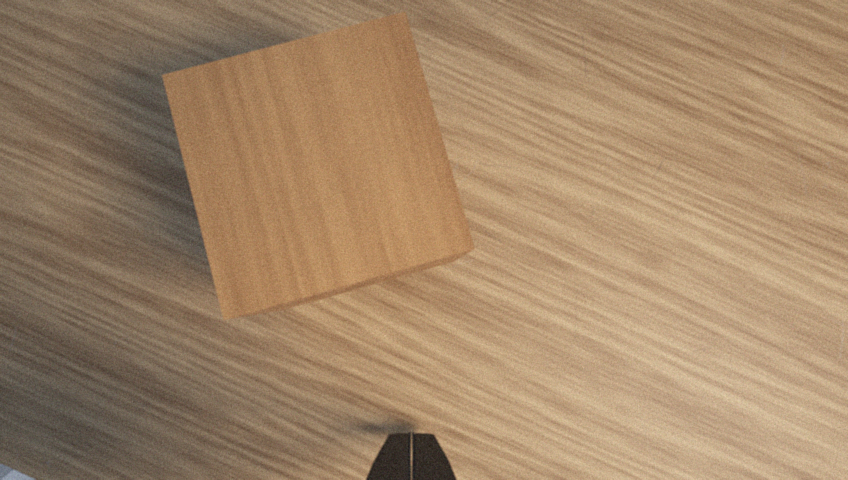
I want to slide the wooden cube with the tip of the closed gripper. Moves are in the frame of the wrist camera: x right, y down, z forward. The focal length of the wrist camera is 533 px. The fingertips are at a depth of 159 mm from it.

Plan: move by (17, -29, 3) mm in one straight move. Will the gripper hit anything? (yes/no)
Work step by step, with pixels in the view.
Path of the gripper's tip: (411, 438) to (466, 340)
Height above the table: 6 mm to 6 mm
Nothing is in the way.
Answer: no
